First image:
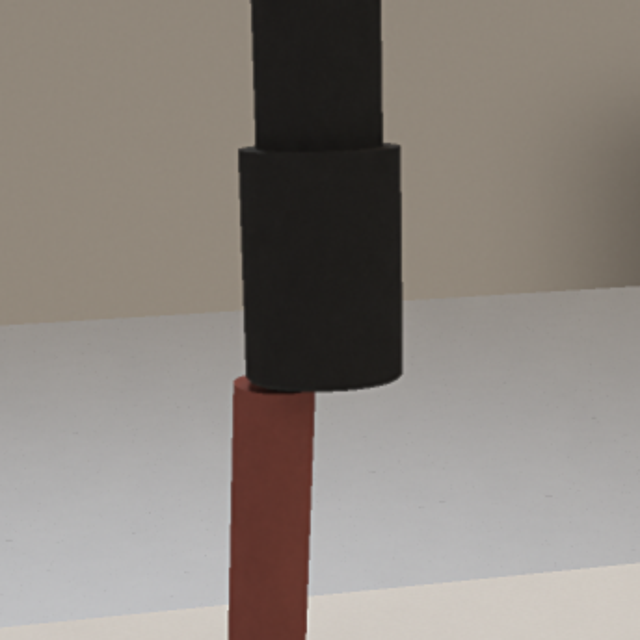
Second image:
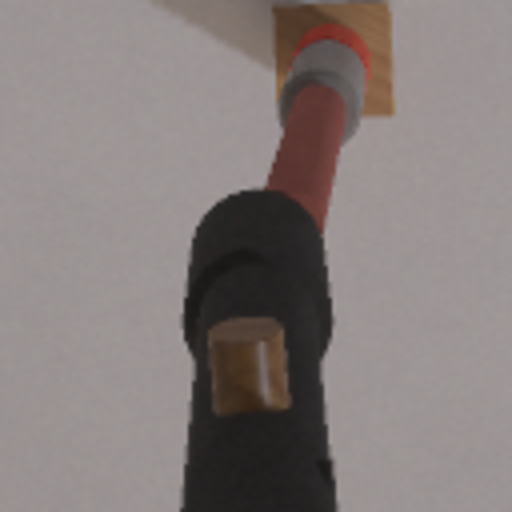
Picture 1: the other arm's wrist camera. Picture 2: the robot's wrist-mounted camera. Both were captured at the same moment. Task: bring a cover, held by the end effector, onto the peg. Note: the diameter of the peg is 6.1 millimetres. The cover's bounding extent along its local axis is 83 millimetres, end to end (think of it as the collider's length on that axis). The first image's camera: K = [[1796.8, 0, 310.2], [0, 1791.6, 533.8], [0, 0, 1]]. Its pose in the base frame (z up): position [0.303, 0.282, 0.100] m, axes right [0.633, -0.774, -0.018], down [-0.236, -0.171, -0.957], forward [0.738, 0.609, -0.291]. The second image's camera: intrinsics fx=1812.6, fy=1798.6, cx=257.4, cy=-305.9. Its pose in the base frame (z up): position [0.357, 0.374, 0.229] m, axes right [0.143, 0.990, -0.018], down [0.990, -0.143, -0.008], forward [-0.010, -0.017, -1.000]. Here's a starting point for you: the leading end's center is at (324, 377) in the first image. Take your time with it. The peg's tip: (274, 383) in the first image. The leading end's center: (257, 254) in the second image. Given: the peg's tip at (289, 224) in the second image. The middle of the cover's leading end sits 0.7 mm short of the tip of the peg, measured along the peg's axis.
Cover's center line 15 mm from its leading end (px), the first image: (319, 170)
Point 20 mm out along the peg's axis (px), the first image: (282, 108)
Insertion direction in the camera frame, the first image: [-0.04, 0.94, 0.34]
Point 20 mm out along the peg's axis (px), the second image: (269, 300)
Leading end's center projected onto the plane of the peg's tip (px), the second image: (258, 252)
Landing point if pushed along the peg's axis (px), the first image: (324, 386)
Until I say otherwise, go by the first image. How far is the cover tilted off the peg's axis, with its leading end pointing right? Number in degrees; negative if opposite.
3.4
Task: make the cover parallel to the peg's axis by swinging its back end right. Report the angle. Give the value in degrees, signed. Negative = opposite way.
3.4
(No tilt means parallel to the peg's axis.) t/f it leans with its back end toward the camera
false
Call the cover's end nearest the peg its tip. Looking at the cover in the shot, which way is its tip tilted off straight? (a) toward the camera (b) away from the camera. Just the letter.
a
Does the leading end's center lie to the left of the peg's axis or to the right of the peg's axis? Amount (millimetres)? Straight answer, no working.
3.7 mm right
